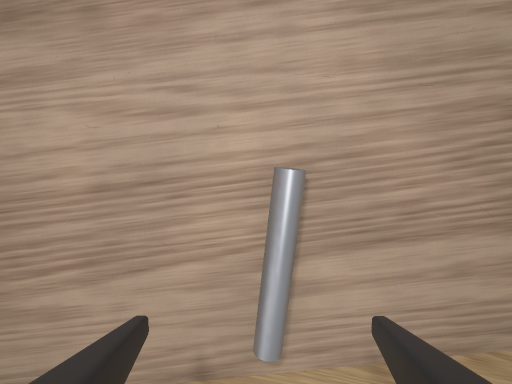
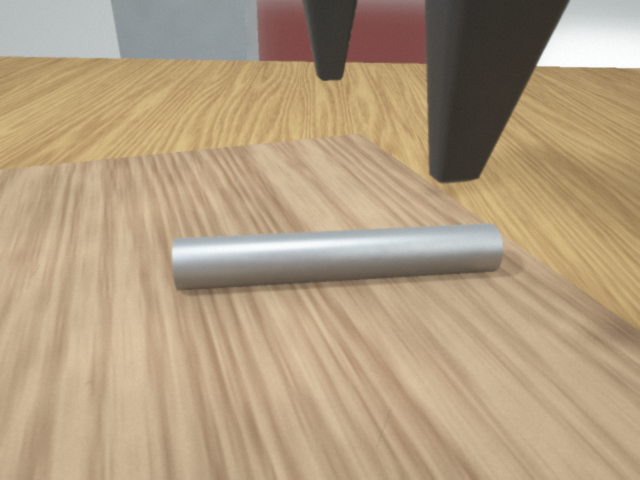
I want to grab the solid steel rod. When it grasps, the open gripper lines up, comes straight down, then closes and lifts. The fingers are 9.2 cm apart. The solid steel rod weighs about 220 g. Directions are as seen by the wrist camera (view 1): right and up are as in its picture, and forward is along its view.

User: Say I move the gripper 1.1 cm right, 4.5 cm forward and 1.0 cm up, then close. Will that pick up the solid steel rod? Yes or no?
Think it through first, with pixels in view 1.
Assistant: Open fingertips: (197, 270) and (360, 270)
Their height above the table: 1.6 cm
Way in: clear.
The fingers overlap it by 0.2 cm from their tips.
They meet a corner or a slope.
That's too steep for friction to hold.
Answer: No

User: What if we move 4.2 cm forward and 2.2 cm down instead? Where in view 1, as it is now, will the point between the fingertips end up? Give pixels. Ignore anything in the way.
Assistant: (258, 329)

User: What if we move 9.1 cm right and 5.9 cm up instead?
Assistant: (479, 182)

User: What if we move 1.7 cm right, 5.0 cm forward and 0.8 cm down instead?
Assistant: (288, 300)

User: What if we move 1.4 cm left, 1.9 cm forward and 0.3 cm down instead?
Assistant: (229, 313)
